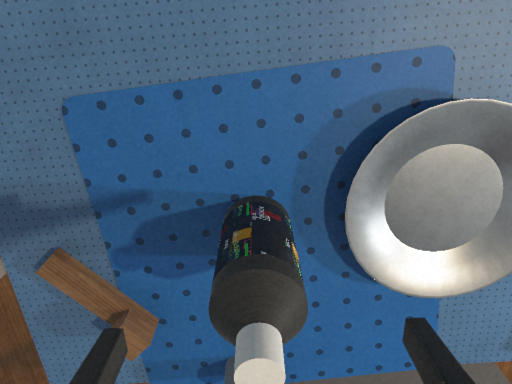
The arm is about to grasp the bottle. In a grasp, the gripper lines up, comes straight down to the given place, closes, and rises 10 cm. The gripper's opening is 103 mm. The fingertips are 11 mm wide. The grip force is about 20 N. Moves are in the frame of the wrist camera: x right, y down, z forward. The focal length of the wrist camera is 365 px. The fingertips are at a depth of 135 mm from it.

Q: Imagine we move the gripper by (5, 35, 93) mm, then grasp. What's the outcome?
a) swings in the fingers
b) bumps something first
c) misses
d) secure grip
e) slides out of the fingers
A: d
